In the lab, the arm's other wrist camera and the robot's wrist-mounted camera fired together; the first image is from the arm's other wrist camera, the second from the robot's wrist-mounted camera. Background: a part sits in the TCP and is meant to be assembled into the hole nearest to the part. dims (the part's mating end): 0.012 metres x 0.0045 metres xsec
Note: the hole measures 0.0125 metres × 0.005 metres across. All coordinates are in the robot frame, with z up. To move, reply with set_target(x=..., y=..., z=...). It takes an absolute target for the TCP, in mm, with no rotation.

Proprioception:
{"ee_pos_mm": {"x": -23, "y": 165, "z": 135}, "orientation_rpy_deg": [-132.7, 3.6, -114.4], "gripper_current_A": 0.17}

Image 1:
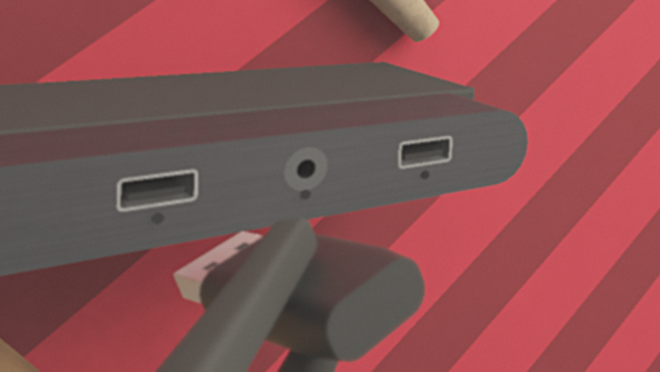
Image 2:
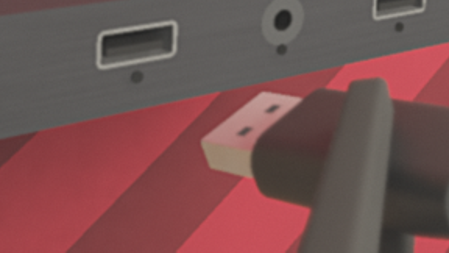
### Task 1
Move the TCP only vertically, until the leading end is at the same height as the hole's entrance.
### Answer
set_target(x=-23, y=165, z=104)
